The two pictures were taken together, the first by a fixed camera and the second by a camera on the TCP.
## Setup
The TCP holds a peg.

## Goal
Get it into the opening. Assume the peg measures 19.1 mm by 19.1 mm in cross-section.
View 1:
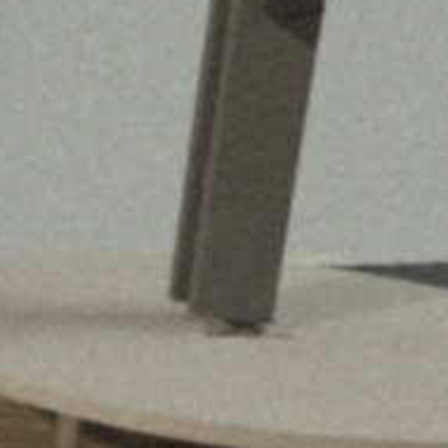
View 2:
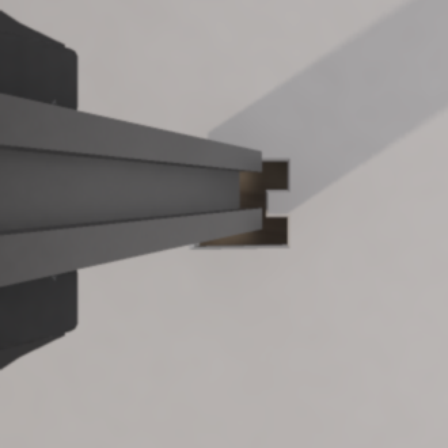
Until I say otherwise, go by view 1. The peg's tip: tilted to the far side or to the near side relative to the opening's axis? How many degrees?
1° to the near side
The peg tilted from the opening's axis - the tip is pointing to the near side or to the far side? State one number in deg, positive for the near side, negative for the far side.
1
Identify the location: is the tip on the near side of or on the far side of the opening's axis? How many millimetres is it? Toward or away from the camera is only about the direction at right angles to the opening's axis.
1.7 mm to the far side
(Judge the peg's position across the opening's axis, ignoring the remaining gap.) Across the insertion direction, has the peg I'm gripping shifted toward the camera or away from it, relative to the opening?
It has shifted away from the camera.
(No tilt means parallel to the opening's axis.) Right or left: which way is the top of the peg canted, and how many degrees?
Right, 2 degrees
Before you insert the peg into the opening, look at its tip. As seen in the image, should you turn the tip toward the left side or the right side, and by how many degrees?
The right side, 2 degrees
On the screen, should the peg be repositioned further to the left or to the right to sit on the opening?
It should be repositioned further to the right.
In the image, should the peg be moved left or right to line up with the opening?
Right
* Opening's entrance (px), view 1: (237, 325)
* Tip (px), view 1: (218, 309)
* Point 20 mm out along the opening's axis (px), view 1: (247, 239)
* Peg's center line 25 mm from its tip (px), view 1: (235, 201)
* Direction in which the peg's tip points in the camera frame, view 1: [-0.15, 0.96, 0.26]
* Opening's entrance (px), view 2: (240, 203)
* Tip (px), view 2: (218, 190)
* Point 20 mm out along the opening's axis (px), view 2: (204, 205)
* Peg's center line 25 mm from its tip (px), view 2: (171, 190)
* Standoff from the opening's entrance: 2.9 mm
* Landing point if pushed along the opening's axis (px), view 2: (223, 190)
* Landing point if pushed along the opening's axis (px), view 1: (217, 321)
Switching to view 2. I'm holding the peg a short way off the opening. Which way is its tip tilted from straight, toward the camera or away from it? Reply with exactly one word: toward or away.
away
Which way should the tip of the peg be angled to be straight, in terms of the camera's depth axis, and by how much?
Toward the camera, 2°
